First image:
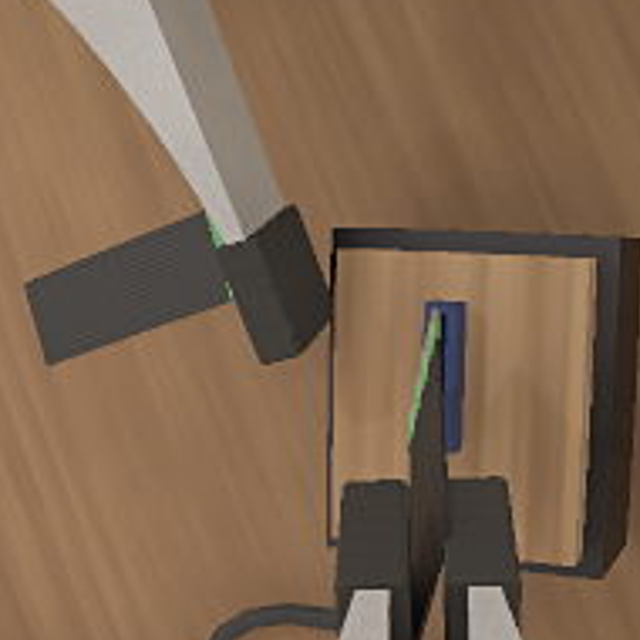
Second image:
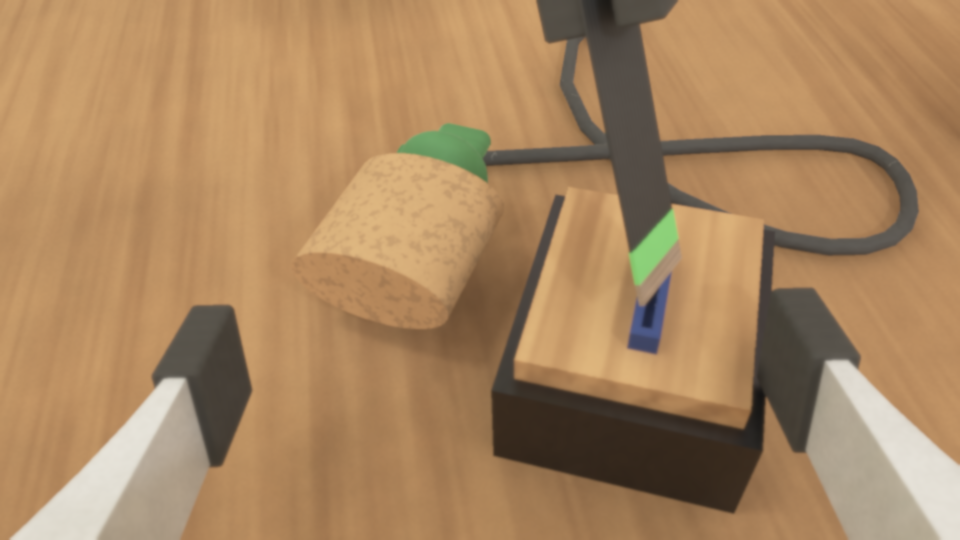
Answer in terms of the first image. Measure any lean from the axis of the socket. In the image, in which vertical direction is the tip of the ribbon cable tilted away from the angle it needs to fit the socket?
Up
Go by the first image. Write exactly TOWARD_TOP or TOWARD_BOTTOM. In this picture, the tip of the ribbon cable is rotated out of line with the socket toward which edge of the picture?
TOWARD_TOP
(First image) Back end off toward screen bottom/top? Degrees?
Toward screen bottom, 26°
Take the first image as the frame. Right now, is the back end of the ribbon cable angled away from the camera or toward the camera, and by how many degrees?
Toward the camera, 12 degrees
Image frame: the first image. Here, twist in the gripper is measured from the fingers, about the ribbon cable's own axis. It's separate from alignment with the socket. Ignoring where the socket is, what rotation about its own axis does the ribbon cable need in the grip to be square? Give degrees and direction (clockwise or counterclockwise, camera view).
13° counterclockwise
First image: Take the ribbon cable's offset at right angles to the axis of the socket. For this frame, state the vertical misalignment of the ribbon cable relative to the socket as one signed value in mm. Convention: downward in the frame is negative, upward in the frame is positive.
+2.7 mm
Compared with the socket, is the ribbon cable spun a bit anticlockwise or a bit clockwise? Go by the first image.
clockwise
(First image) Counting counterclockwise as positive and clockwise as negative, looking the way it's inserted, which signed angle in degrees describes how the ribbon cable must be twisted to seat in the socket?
13°
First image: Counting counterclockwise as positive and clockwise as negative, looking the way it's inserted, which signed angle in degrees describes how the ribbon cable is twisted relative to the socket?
-13°
